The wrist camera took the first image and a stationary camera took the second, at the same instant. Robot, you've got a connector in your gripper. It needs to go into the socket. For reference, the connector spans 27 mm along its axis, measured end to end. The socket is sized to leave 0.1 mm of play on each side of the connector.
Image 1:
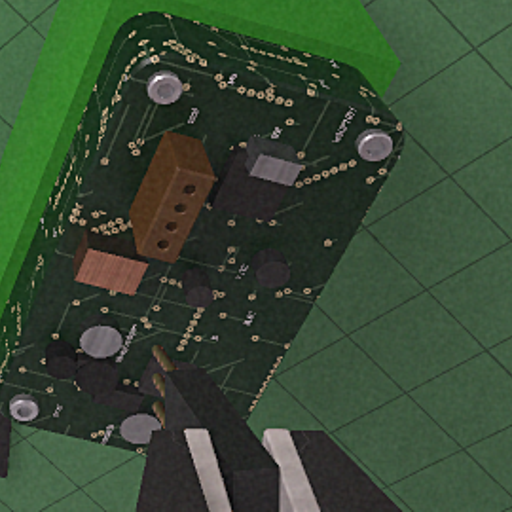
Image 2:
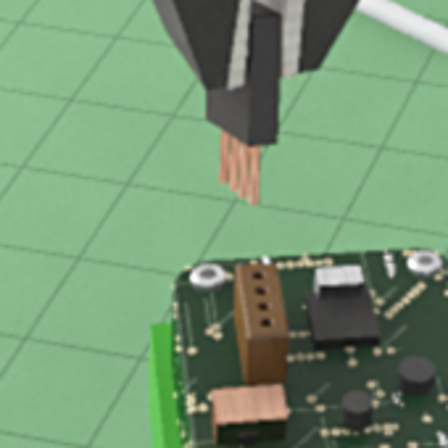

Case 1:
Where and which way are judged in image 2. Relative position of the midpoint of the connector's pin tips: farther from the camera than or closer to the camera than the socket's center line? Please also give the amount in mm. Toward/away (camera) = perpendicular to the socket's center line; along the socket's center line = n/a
8 mm closer
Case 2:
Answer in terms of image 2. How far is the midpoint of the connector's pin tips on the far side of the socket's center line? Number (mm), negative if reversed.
-8
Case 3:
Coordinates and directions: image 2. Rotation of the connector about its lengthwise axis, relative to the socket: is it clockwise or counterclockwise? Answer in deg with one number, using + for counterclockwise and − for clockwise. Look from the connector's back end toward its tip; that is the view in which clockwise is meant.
16
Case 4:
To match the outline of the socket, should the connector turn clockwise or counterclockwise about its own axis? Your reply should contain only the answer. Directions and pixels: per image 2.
Clockwise
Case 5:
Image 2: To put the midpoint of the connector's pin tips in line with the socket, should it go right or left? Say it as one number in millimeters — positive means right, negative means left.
4
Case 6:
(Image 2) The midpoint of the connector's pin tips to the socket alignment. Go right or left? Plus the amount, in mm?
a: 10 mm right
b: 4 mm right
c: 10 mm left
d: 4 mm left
b
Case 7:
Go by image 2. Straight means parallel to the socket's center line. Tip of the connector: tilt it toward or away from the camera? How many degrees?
Away, 22°
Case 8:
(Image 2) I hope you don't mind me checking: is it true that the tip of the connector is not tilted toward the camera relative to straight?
No
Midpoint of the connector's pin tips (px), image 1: x=157, y=392
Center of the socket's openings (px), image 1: x=176, y=218
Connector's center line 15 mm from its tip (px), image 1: x=206, y=469
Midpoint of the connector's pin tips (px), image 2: x=238, y=192
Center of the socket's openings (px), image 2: x=262, y=298
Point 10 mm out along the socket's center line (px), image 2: x=265, y=246
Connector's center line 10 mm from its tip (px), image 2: x=241, y=123
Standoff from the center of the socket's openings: 26 mm
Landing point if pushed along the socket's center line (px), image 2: x=232, y=331
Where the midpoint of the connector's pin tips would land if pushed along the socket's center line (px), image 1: x=127, y=245
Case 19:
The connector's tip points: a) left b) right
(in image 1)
a
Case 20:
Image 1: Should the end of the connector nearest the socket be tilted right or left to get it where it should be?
right
